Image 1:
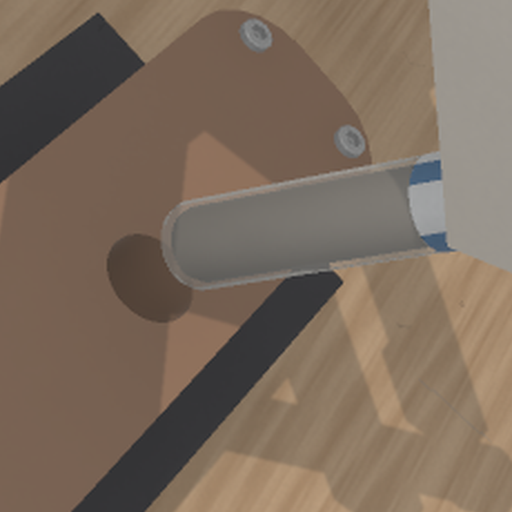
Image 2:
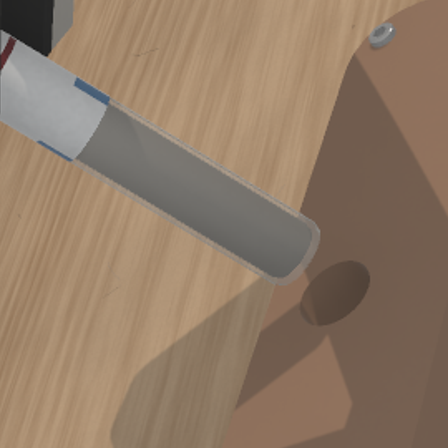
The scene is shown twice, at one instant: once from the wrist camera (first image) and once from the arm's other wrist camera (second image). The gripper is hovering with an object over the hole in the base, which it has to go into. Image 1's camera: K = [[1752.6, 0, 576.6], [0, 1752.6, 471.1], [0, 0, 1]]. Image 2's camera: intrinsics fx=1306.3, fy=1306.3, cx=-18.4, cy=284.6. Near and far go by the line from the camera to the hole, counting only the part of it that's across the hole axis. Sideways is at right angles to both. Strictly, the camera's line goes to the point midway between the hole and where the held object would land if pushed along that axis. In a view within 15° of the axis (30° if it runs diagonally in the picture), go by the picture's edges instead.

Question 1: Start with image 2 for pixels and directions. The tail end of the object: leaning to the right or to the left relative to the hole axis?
left
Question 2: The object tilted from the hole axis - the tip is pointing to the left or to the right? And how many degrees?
14° right
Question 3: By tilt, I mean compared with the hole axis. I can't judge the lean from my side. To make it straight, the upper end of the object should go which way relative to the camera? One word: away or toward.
toward
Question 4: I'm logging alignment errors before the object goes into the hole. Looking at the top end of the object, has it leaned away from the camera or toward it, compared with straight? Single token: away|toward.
away
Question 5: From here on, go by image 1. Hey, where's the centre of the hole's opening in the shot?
(150, 278)
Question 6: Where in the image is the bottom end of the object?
(189, 246)
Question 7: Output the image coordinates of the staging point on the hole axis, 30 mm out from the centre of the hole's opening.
(311, 147)
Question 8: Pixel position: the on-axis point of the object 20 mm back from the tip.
(341, 220)
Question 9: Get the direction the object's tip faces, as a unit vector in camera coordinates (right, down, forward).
[-0.86, 0.06, 0.51]
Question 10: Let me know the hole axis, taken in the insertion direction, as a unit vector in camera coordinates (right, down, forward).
[-0.67, 0.35, 0.65]
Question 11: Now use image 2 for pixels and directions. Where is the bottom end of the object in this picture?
(299, 256)
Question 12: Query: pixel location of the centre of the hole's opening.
(334, 292)
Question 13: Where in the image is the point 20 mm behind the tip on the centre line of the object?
(168, 177)
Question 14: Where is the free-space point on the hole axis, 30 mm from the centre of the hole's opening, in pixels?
(195, 146)
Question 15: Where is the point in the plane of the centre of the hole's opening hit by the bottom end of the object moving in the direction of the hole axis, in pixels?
(334, 292)
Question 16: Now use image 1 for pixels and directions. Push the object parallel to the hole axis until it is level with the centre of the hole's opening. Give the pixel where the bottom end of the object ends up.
(150, 278)
